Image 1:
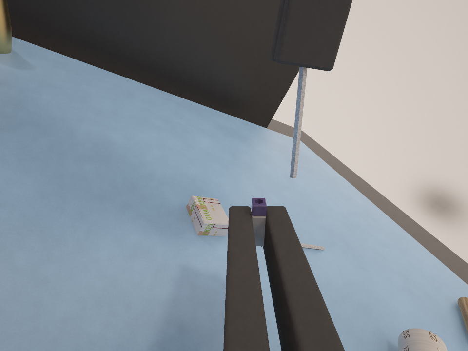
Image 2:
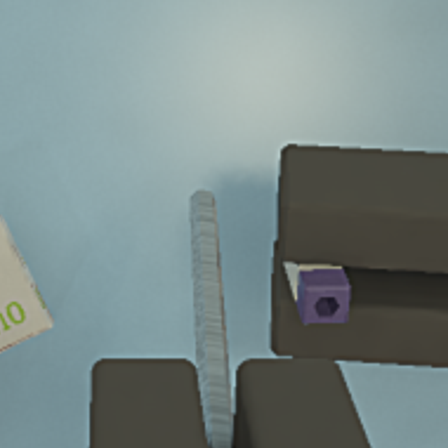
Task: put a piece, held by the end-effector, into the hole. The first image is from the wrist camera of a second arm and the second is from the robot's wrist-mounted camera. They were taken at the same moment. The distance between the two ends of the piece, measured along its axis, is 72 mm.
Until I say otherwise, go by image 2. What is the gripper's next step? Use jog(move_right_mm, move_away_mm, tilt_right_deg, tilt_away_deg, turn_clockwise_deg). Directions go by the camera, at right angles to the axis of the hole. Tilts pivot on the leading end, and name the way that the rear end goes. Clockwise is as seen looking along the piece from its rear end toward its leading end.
jog(12.7, 23.3, 4, 1, -10)
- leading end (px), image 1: (293, 177)
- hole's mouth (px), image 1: (259, 201)
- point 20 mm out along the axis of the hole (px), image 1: (261, 160)
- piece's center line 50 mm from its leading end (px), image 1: (303, 70)
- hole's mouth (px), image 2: (326, 306)
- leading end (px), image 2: (202, 199)
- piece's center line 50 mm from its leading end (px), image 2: (216, 424)
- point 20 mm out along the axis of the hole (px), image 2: (353, 387)
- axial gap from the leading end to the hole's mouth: 2 mm
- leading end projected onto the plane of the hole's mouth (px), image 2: (201, 193)
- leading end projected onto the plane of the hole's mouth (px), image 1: (292, 180)
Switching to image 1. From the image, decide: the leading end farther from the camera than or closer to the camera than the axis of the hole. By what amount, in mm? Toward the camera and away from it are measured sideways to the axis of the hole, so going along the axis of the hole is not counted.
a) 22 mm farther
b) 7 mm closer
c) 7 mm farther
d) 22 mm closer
a
